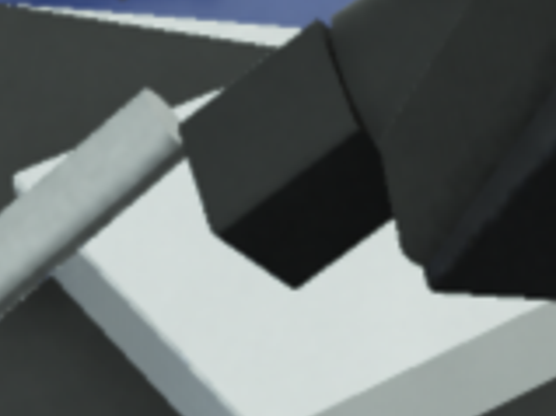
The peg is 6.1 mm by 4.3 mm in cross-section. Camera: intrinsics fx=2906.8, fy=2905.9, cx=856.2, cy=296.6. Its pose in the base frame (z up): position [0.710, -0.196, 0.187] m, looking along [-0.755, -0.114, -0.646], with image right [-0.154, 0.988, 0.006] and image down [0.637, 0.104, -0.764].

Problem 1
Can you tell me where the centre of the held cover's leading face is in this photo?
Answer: (234, 209)
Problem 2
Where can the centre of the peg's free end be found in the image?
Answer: (169, 120)
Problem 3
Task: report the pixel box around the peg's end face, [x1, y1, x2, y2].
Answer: [144, 89, 195, 151]
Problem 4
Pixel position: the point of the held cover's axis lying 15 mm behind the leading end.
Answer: (413, 75)
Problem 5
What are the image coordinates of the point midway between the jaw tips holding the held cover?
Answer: (482, 20)
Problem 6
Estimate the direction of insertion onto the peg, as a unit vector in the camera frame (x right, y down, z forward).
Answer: [-0.77, 0.64, 0.08]
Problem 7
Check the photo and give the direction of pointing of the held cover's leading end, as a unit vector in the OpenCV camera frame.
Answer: [-0.80, 0.57, 0.18]
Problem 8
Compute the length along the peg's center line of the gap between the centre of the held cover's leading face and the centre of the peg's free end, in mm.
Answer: 1 mm
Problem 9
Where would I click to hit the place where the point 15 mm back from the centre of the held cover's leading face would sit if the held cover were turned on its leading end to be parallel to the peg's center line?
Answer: (408, 61)
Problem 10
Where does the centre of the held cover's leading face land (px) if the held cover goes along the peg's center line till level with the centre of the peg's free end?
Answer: (219, 222)
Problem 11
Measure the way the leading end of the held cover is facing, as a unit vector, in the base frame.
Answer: [0.35, -0.76, -0.55]
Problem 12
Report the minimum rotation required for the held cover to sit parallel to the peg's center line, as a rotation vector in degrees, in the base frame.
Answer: [1, -4, 6]
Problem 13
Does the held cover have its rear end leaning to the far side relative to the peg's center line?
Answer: no
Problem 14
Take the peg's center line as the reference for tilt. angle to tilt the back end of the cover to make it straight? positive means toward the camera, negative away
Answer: -7°
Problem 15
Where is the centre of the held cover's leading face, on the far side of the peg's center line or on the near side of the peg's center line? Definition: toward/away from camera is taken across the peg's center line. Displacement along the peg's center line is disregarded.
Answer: near side
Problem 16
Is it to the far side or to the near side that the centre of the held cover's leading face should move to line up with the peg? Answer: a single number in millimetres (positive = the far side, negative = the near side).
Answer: 9
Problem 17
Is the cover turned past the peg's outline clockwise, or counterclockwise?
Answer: counterclockwise
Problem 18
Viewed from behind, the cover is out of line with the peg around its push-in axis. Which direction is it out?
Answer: Counterclockwise
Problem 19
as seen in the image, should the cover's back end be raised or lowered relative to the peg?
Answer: it should be raised.
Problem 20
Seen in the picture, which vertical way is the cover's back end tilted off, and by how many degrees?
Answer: Down, 3°
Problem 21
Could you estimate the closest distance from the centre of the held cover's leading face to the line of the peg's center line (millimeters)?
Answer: 12 mm
